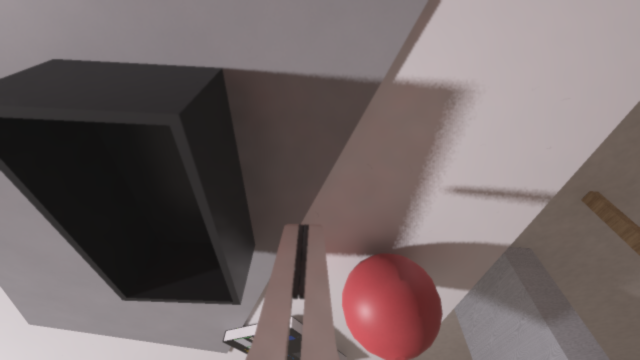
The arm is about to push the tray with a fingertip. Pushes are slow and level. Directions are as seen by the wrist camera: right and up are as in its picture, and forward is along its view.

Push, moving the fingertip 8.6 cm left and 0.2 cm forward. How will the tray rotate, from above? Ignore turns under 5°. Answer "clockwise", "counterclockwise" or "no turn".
no turn

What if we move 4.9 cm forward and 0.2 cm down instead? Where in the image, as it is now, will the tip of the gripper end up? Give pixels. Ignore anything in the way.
(308, 217)

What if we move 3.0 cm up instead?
(304, 164)

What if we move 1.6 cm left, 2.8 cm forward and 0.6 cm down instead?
(278, 228)

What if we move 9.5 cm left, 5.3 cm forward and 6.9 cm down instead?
(170, 313)
